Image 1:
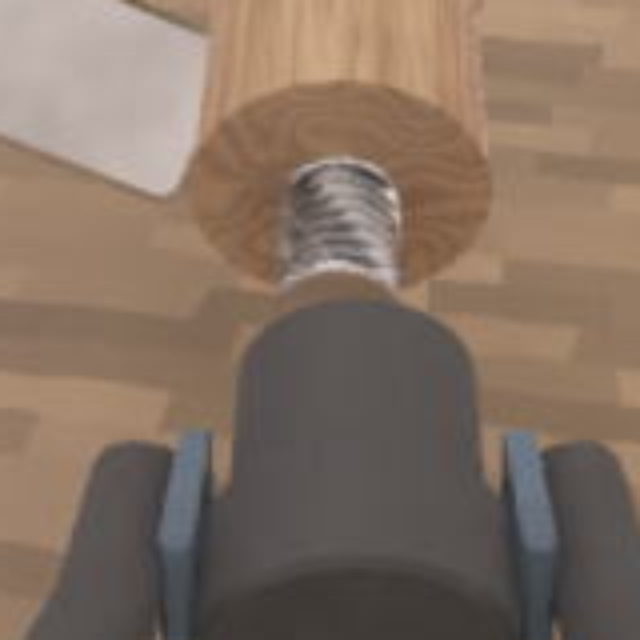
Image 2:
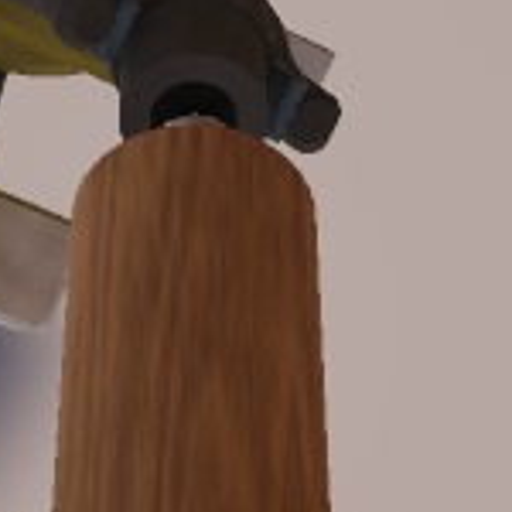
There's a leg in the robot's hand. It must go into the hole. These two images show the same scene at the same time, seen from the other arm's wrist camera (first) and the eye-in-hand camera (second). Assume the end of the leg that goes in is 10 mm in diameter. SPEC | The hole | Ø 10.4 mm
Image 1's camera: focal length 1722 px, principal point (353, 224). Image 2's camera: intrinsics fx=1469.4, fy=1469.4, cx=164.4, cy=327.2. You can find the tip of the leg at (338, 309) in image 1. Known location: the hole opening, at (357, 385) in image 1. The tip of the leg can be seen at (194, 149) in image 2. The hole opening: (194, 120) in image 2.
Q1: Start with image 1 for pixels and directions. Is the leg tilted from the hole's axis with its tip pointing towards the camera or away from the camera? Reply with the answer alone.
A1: Away
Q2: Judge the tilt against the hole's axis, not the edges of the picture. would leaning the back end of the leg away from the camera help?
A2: yes
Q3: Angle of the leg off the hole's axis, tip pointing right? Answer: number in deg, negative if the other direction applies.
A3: 0
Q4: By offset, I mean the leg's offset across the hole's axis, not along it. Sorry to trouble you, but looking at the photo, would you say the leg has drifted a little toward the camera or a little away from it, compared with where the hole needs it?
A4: away
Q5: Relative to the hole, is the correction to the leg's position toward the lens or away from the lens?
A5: Toward the lens
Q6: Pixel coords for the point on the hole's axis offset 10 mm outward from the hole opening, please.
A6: (356, 290)
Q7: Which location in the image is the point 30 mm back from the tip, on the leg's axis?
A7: (343, 61)
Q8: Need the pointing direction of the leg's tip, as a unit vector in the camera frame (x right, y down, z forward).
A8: [-0.01, 0.71, -0.70]
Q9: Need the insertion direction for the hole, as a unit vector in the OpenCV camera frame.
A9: [0.00, 0.65, -0.76]
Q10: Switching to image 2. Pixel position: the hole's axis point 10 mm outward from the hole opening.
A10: (196, 168)
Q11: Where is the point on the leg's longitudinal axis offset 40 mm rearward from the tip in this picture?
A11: (192, 420)
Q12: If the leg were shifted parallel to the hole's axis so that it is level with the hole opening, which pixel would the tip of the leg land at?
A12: (192, 101)
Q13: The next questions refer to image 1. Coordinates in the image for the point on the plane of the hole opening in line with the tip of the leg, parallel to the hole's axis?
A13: (337, 405)
